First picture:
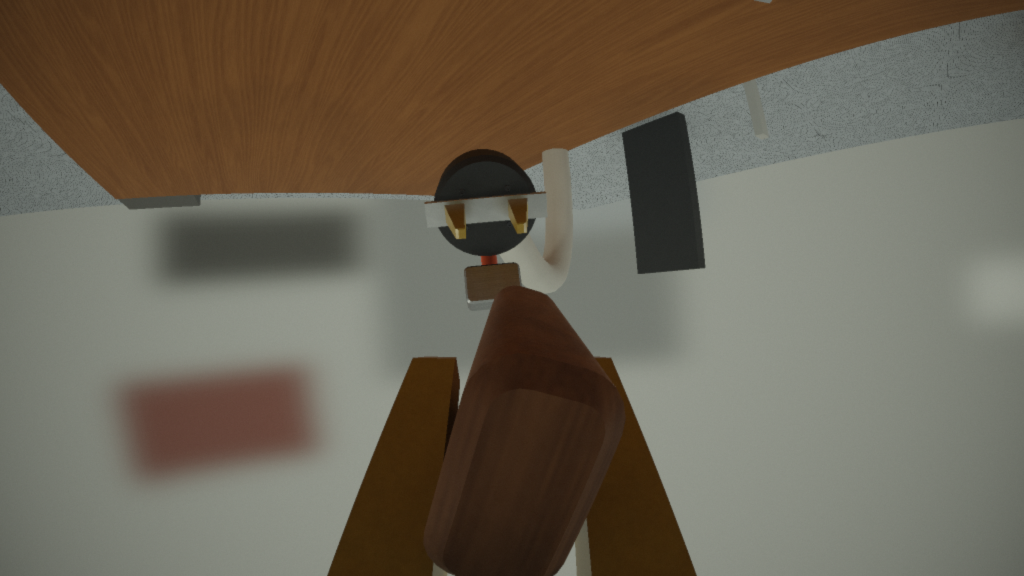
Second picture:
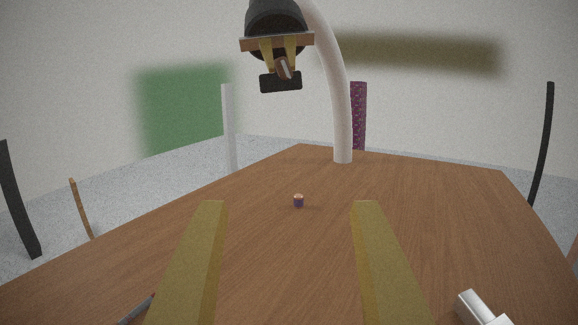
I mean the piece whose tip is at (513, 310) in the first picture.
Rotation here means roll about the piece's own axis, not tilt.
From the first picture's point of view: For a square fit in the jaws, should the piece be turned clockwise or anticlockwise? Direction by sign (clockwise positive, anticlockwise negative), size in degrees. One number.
-16
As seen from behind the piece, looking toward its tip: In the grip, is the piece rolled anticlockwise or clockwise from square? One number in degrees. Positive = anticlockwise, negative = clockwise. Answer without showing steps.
-16
